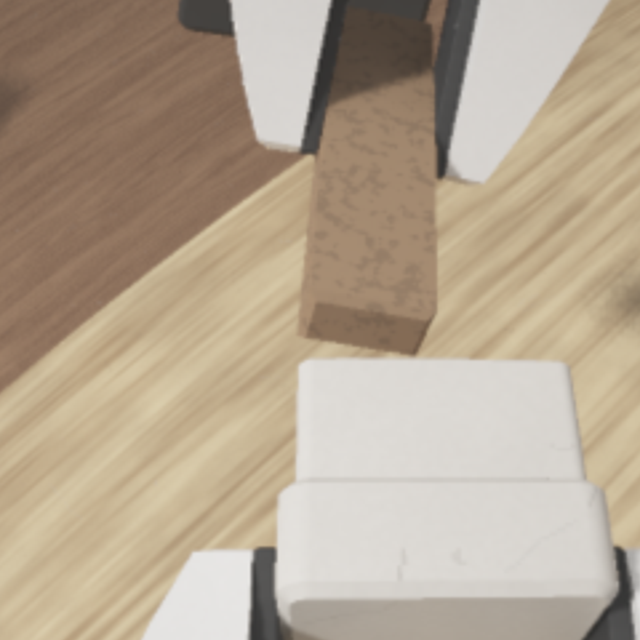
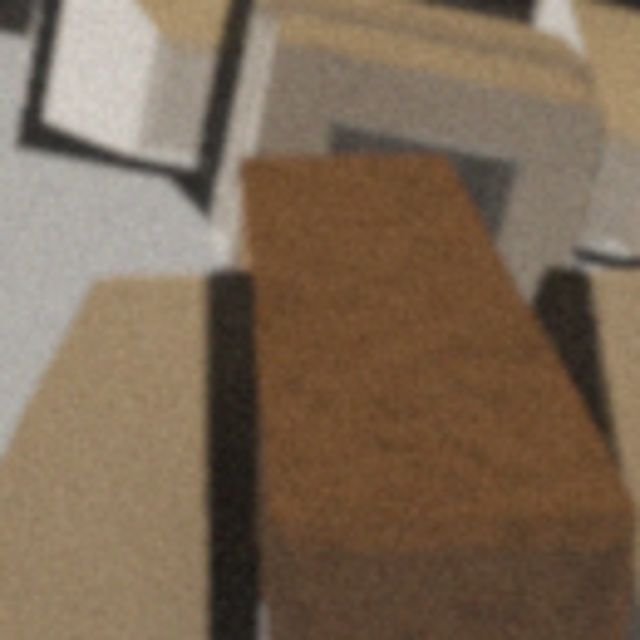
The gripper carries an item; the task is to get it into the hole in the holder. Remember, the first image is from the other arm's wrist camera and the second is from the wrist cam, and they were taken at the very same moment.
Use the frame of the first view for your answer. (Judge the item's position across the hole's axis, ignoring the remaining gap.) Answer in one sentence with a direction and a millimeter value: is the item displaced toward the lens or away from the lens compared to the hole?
It is displaced 1 mm away from the lens.
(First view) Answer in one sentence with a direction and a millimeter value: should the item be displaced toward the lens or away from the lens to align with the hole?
It should be displaced 1 mm toward the lens.
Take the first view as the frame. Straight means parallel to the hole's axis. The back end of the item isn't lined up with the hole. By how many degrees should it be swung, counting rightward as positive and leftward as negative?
-3°
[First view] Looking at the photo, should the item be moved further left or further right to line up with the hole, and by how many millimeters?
Further right, 6 mm
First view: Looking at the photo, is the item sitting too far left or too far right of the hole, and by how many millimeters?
Too far left, 6 mm
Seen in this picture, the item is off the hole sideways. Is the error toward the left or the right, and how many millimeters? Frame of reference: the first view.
Toward the left, 6 mm
